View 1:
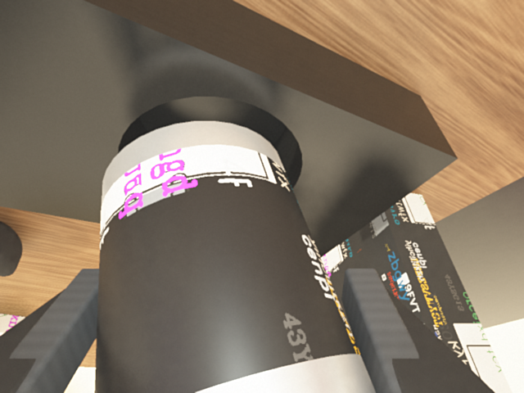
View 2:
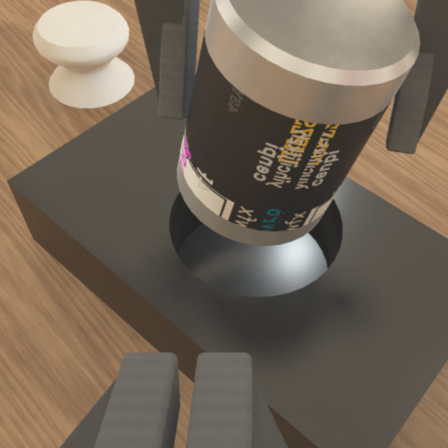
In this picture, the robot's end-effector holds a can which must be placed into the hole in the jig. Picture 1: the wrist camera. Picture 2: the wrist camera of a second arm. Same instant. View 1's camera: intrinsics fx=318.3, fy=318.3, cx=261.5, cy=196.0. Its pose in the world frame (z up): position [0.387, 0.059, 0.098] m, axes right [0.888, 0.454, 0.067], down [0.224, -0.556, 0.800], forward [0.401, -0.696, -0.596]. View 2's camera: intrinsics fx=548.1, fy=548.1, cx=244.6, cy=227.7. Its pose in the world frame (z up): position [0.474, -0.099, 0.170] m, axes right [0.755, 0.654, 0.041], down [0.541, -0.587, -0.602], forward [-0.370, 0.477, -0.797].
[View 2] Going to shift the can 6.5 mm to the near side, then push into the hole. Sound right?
Not yet. Tilt the can's rear end 11° left and 2° to the far side, pivoting on its leading end. Then make that move, and guide it straight in.
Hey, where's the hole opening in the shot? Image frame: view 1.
[213, 172]
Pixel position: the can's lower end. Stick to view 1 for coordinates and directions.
[198, 184]
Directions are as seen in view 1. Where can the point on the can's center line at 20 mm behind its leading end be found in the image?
[210, 248]
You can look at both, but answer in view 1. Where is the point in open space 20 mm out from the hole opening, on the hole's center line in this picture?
[212, 227]
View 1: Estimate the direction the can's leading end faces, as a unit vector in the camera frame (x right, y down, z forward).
[-0.26, -0.78, 0.57]
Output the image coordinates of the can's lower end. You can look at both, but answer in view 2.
[252, 184]
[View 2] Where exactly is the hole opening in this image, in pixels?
[256, 220]
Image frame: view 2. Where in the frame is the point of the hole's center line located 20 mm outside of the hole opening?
[260, 178]
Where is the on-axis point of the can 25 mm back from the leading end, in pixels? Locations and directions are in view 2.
[273, 128]
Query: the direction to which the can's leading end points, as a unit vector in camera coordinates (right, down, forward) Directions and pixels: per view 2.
[-0.23, 0.55, 0.81]
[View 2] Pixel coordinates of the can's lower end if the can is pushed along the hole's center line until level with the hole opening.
[250, 204]
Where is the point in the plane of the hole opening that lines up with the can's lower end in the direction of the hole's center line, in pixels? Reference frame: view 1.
[199, 159]
